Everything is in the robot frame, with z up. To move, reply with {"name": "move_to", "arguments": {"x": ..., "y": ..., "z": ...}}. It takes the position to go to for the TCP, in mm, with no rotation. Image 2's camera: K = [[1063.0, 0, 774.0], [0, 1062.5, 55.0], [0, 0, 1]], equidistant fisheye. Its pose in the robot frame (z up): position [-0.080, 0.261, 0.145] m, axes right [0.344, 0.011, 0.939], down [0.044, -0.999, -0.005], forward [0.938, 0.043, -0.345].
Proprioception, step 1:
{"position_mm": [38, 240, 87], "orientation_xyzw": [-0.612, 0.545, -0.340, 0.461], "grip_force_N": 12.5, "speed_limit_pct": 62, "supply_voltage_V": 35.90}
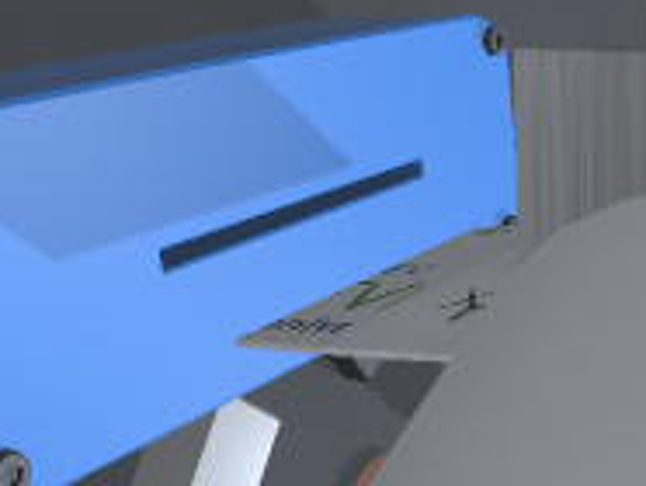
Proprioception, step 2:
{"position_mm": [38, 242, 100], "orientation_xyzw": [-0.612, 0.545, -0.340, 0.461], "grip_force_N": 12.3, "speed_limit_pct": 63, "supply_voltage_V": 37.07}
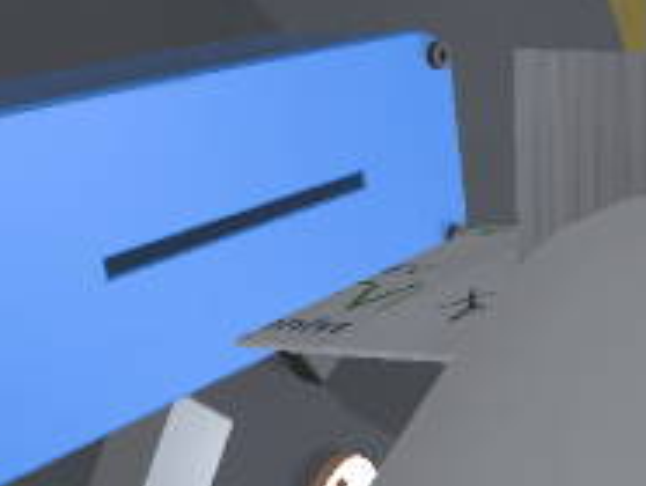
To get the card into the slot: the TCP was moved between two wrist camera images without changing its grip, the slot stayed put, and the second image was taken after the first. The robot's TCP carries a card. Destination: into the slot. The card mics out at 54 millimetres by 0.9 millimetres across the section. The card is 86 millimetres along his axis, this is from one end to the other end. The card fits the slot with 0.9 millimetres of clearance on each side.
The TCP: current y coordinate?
242 mm
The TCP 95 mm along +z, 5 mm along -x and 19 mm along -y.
{"name": "move_to", "arguments": {"x": 33, "y": 223, "z": 195}}
